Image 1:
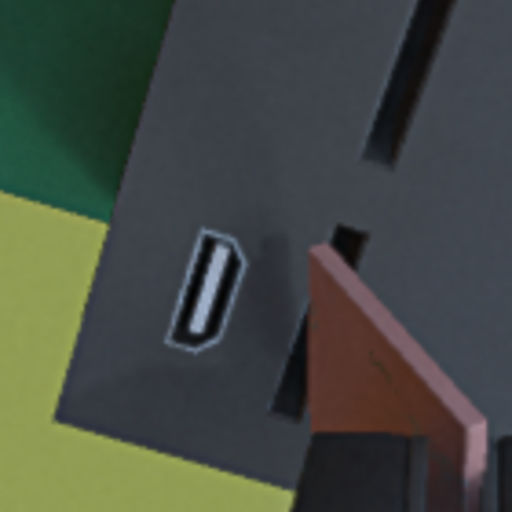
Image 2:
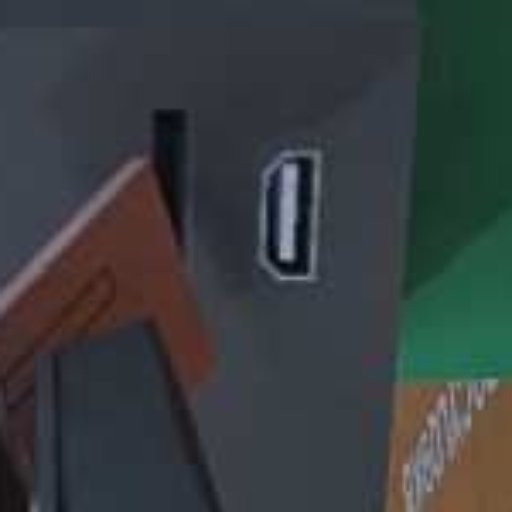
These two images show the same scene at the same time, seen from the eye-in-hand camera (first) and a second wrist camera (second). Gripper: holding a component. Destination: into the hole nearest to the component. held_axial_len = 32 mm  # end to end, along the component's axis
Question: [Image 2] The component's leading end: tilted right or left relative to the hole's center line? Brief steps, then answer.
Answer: Leading end at (175, 261)
30 mm back along its center line: (24, 437)
If it were straight, that would be at (200, 442)
The difference has a component of 176.2 px left
At about 11.32 px/mm, that's 176.2 / 11.32 = 15.6 mm
Its tail end leans asin(15.6 / 30) = 31° that way, so its leading end points right
=> Right
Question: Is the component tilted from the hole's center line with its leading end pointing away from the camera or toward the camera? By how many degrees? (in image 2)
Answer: 1° toward
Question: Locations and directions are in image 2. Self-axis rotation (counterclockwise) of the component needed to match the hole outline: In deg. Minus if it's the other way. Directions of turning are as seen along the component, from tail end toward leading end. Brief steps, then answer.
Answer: Across its leading end, its midline runs from (140, 158) to (208, 360)
Matched to the hole, that would run from (175, 162) to (176, 354)
So it's rolled about 18° counterclockwise
=> -18
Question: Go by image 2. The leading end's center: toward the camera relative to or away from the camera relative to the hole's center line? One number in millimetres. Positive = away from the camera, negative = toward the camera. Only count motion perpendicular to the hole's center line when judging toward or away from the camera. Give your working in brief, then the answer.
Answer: Image 2: leading end at (175, 261), hole at (171, 219)
Image 1: leading end at (317, 338), hole at (316, 326)
Let g be the gap along the axis, d the offset away from image 2's camera, and s the offset to the right in image 2
s ≈ -0.2 mm
In image 2 it looks 4.3 mm out along the axis: 0.51 g + 0.86 d = 4.3
In image 1 it looks 1.2 mm out along the axis: 0.53 g - 0.84 d - 0.05 s = 1.2
Solving: g = 5.2 mm, d = 1.9 mm
=> 1.9
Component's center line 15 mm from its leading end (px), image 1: (385, 420)
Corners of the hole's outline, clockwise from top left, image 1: (336, 226), (365, 234), (297, 421), (269, 413)
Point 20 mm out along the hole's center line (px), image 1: (302, 433)
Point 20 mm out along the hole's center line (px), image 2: (186, 327)
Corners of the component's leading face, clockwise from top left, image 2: (132, 158), (149, 157), (217, 361), (200, 360)
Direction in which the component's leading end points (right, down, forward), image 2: [0.51, -0.46, 0.73]
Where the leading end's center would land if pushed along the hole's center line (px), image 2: (172, 235)
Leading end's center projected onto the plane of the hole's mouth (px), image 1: (320, 312)
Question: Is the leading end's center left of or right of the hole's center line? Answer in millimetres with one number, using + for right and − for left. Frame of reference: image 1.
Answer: 0.3
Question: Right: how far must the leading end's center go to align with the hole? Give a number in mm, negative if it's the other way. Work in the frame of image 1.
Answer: -0.3
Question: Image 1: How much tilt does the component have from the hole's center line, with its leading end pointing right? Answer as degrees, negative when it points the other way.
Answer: -31
